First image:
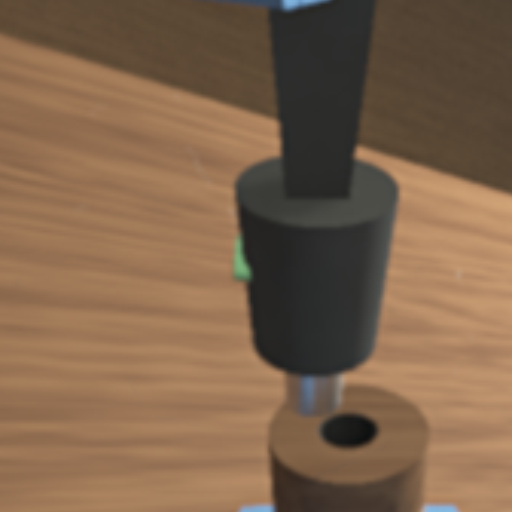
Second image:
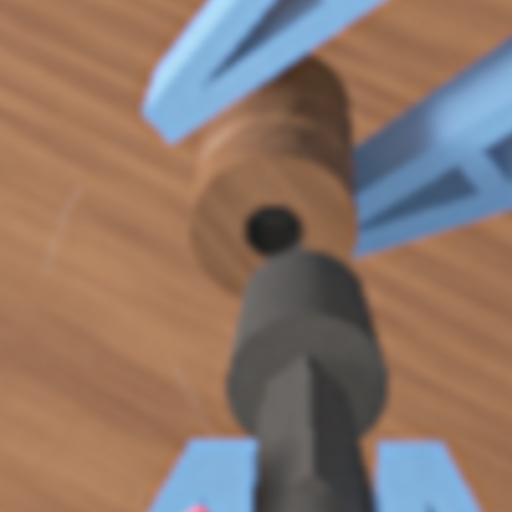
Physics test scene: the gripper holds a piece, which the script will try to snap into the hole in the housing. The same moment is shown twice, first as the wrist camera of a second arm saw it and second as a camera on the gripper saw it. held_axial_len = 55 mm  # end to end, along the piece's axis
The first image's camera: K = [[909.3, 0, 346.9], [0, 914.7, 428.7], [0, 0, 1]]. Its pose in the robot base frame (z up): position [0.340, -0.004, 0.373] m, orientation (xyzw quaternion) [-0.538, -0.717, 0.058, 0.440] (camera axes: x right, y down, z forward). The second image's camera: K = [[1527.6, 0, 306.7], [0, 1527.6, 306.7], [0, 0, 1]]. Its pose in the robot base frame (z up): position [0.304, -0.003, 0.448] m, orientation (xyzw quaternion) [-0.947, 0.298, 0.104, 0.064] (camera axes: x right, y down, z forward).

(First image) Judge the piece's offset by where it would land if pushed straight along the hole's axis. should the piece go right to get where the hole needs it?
yes
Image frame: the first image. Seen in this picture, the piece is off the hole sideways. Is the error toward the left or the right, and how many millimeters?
Toward the left, 3 mm
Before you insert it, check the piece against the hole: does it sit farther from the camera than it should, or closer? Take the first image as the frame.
Closer
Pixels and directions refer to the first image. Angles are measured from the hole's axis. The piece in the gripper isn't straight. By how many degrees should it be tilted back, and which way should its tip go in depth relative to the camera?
3.2°, tip toward the camera
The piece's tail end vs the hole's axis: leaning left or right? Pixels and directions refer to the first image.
Right
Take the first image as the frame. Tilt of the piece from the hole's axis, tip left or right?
Left
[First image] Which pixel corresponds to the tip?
(312, 400)
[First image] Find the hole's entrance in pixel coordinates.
(348, 430)
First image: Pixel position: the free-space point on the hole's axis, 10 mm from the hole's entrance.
(348, 331)
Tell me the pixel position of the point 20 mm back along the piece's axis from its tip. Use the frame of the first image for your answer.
(317, 176)
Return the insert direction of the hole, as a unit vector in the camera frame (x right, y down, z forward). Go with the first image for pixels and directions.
[0.00, 0.80, 0.60]
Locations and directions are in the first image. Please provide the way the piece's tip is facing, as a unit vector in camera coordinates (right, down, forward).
[-0.04, 0.76, 0.65]
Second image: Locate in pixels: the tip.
(303, 273)
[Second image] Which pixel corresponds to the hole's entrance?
(274, 232)
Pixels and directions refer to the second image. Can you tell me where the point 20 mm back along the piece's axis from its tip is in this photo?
(307, 393)
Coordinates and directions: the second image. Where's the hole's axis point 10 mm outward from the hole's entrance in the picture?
(271, 290)
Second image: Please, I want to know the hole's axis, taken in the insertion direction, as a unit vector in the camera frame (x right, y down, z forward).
[0.00, -0.50, 0.86]
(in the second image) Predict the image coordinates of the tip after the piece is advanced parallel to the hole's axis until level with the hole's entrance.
(304, 251)
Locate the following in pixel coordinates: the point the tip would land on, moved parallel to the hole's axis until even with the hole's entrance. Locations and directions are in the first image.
(314, 436)
